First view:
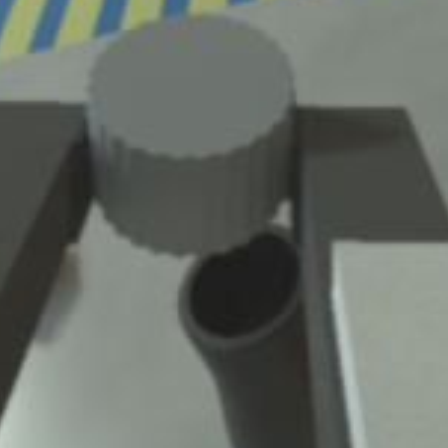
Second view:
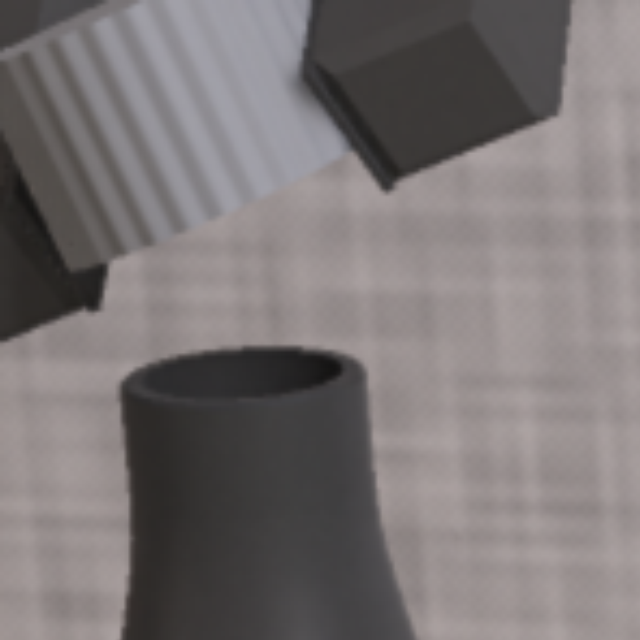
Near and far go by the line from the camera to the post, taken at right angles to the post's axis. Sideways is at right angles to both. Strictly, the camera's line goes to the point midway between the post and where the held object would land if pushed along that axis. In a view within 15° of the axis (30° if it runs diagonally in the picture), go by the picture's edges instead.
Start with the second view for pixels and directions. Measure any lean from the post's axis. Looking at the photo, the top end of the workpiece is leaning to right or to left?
left
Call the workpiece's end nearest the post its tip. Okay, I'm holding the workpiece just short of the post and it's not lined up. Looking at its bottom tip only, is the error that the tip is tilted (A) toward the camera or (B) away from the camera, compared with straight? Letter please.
A
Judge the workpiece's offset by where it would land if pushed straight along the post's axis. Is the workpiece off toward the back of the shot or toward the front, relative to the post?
Toward the front
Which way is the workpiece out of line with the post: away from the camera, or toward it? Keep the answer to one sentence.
It is out of line toward the camera.
